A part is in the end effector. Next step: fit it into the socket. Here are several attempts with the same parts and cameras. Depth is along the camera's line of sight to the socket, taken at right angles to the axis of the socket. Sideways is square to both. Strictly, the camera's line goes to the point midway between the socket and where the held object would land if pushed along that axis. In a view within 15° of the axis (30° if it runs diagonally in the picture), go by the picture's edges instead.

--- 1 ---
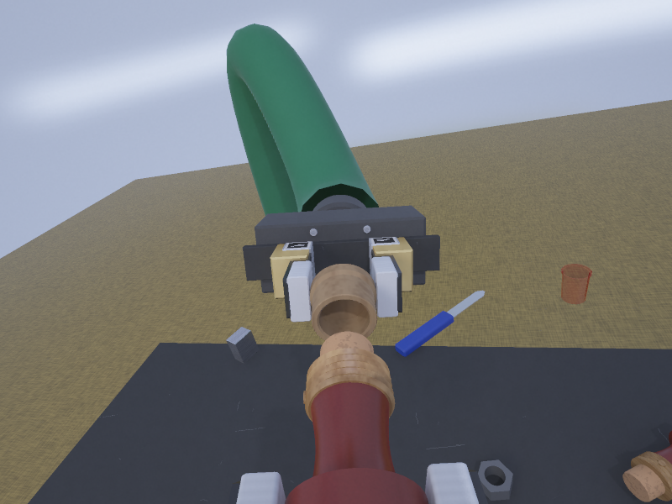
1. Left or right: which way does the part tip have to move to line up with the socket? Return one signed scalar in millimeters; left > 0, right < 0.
0.3
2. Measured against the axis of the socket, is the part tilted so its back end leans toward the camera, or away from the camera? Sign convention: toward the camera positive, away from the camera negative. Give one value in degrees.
0
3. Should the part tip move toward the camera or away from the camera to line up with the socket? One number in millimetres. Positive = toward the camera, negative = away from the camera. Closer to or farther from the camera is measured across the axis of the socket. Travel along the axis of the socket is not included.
0.1

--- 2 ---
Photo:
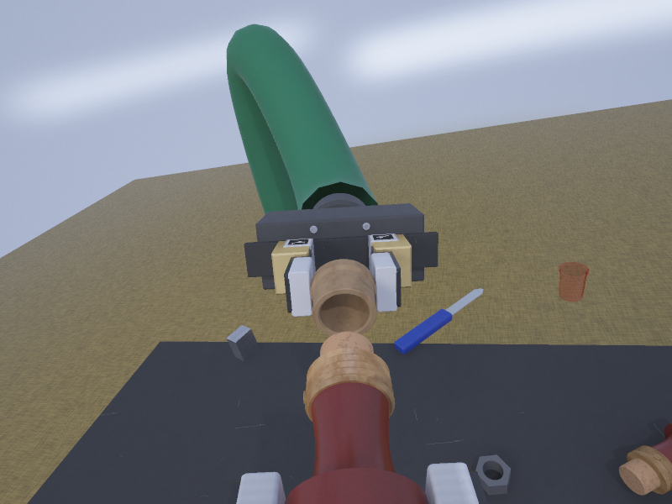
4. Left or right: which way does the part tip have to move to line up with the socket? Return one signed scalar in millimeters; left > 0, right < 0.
0.0
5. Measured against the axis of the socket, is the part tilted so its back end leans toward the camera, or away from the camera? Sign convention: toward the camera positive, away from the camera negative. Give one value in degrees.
0
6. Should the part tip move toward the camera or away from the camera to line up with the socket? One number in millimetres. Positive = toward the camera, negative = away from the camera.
0.0

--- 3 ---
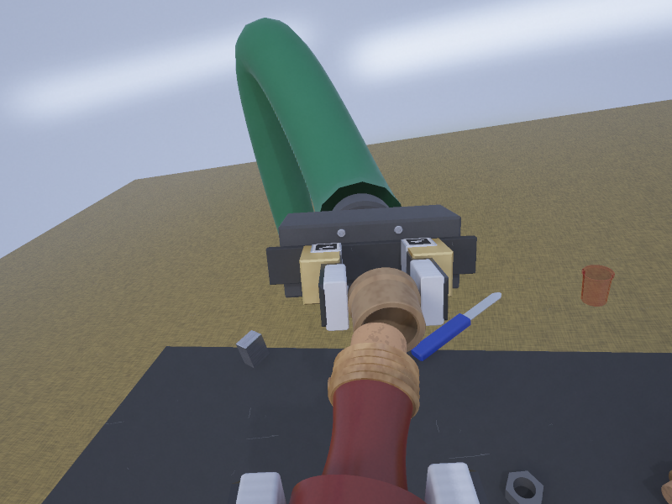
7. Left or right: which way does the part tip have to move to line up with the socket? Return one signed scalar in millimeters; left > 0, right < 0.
-4.8
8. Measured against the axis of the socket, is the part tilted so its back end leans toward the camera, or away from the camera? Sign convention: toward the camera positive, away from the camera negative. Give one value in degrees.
-4

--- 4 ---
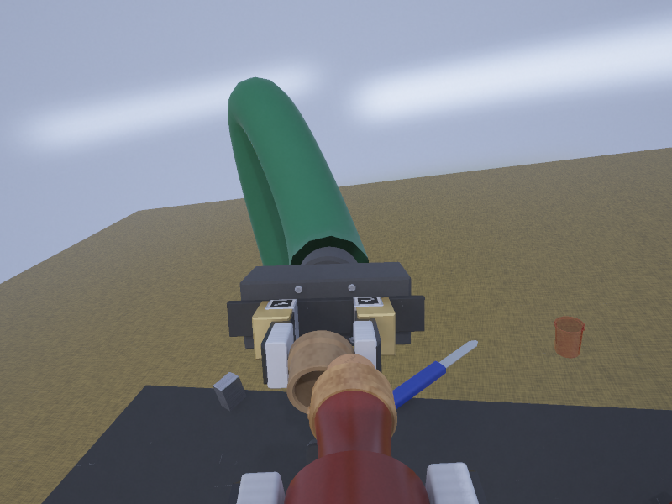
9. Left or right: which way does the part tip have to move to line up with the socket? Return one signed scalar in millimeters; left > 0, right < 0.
13.0
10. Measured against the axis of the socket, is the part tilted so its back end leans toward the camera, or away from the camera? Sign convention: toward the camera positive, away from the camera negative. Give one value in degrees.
8
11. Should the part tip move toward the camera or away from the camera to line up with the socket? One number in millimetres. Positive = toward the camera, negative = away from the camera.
-11.7

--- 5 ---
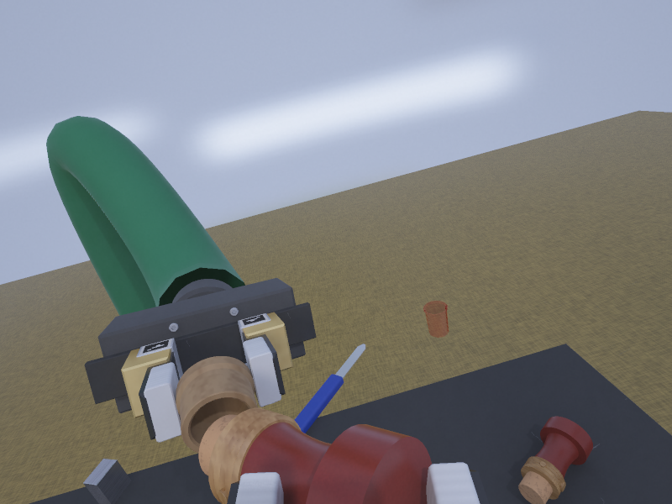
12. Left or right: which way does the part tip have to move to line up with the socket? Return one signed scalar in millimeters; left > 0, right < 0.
-0.5
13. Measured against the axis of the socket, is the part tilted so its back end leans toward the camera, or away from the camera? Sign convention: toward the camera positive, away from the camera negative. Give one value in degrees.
17
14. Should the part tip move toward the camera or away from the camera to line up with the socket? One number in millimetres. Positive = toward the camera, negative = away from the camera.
1.8

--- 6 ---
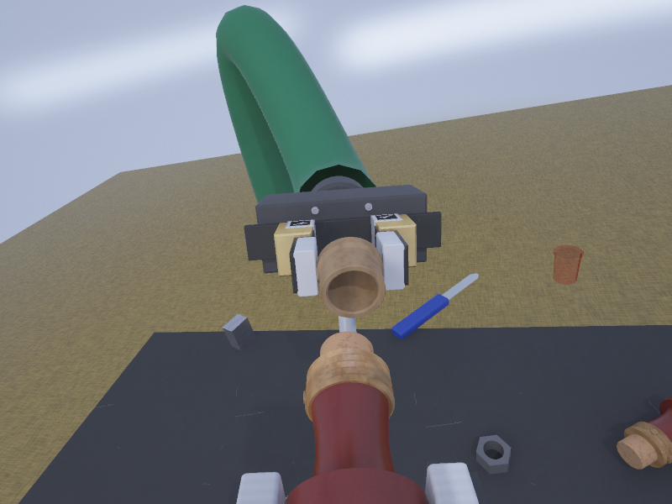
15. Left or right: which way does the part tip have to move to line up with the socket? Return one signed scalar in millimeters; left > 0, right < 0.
-5.5
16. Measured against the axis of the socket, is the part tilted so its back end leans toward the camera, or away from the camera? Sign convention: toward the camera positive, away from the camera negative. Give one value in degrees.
1
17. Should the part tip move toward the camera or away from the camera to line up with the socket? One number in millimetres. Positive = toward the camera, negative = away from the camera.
9.4

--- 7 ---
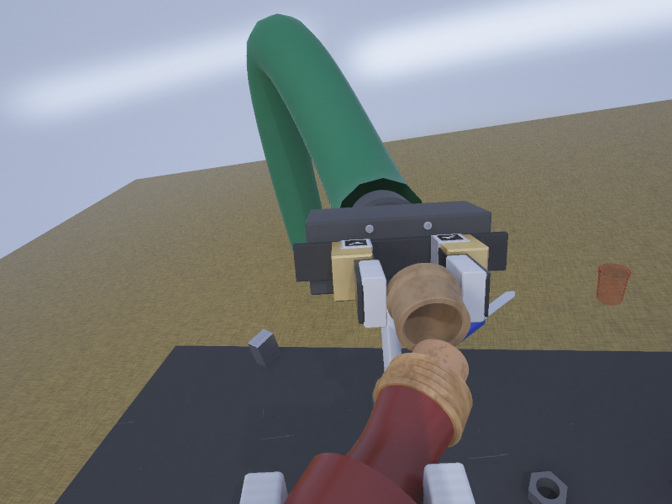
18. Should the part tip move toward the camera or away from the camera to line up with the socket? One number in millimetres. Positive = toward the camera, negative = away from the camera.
7.9

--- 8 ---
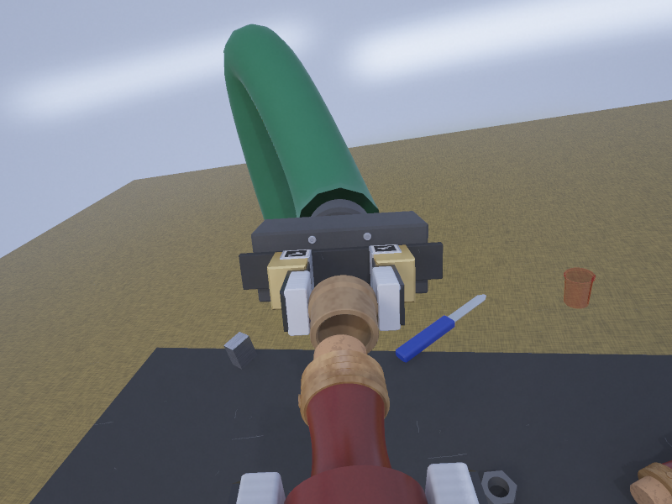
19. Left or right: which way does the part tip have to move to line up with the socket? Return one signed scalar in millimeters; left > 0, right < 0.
-2.1
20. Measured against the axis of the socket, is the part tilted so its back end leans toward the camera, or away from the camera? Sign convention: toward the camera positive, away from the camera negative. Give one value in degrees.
2
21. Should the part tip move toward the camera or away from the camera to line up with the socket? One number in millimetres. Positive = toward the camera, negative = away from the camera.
1.5
